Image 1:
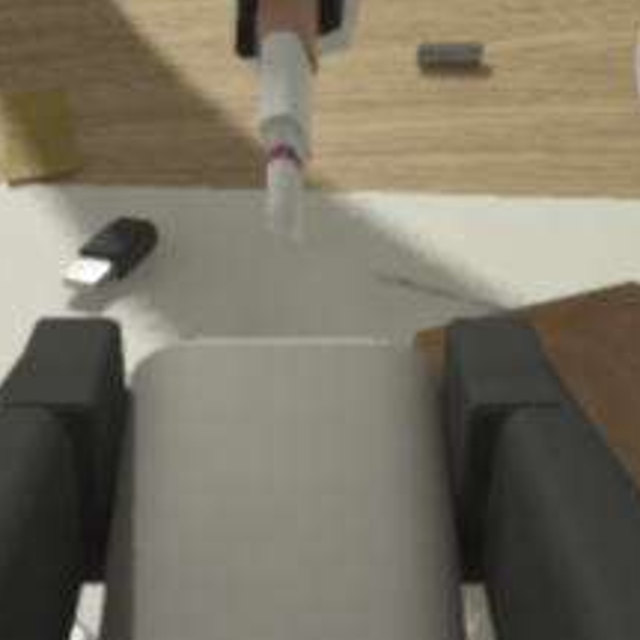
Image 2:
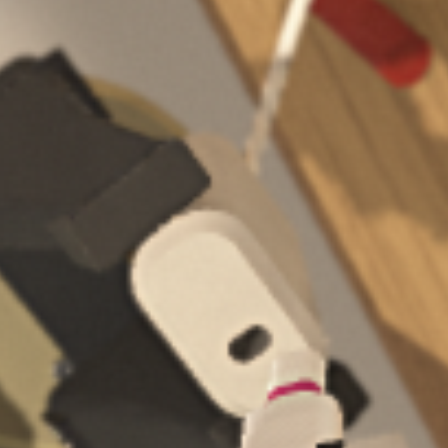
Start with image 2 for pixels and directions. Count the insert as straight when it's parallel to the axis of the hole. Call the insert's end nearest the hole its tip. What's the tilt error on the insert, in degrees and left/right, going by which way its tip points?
6° right

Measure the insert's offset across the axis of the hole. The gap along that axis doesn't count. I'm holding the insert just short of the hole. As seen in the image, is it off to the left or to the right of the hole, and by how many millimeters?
To the right, 5.4 mm

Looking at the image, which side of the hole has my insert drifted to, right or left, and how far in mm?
Right, 5.4 mm

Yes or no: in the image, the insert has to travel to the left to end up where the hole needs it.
Yes

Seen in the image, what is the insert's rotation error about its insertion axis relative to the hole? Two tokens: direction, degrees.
clockwise 18

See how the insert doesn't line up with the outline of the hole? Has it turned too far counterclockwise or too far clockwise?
clockwise

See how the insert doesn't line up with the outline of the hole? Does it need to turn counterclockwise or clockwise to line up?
counterclockwise

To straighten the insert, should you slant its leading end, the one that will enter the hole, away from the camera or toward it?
away

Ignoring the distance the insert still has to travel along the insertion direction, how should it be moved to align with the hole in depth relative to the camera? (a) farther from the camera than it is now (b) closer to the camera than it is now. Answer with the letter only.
a
